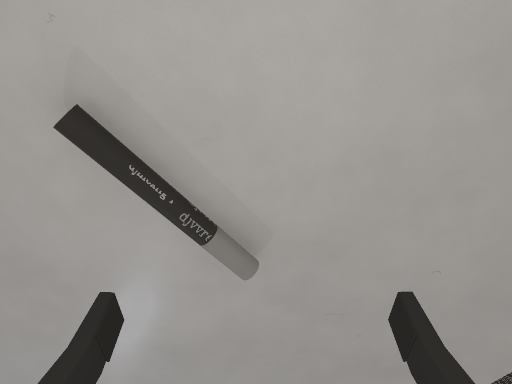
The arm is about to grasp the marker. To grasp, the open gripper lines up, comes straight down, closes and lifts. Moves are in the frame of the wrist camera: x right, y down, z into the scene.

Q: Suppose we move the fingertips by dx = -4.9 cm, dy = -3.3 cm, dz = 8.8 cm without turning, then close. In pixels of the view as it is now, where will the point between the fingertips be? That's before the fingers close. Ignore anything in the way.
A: (173, 201)

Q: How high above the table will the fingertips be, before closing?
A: 0.3 cm

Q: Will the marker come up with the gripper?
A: Yes.
